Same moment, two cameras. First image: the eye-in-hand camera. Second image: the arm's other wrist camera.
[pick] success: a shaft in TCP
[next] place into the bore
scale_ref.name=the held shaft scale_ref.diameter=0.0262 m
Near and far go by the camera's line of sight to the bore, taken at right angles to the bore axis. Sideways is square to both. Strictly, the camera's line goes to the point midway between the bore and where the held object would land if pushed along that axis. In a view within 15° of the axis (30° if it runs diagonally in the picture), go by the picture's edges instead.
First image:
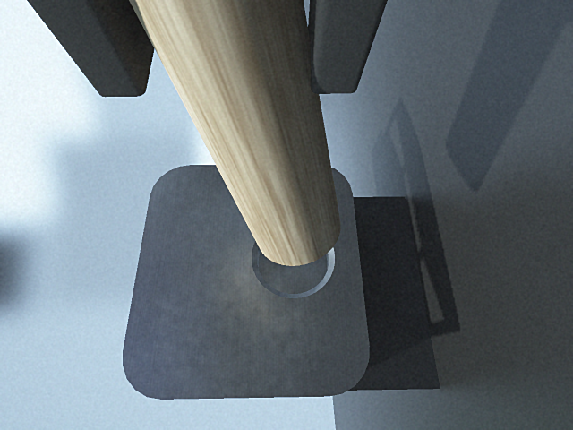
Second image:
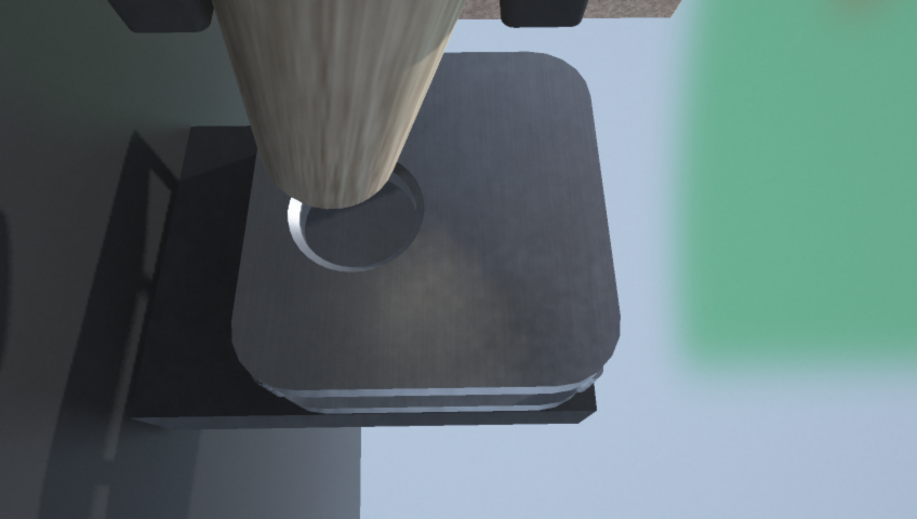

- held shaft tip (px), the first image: (297, 229)
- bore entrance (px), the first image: (293, 256)
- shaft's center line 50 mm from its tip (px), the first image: (244, 70)
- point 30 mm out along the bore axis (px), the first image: (295, 224)
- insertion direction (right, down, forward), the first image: [0.00, 0.40, 0.92]
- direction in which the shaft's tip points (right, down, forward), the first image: [0.23, 0.61, 0.76]
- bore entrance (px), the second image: (356, 209)
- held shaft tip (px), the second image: (329, 142)
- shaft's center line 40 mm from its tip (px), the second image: (336, 33)
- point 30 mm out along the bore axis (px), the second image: (330, 131)
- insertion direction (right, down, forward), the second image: [0.00, 0.40, 0.92]
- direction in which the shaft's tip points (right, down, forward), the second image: [-0.24, 0.14, 0.96]
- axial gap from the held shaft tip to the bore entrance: 26.6 mm
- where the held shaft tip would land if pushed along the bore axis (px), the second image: (352, 209)
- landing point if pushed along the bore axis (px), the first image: (295, 256)
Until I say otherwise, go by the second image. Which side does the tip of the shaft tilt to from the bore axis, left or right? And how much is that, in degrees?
left, 7°
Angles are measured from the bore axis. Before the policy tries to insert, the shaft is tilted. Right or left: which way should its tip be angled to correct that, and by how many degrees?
Right, 7 degrees
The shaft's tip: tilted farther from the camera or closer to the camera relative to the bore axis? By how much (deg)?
farther, 19°
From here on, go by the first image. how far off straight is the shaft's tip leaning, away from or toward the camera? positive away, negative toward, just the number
-14°
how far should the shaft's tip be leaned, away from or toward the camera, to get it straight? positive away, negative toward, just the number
+14°
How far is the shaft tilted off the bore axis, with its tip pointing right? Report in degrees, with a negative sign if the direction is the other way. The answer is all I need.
+15
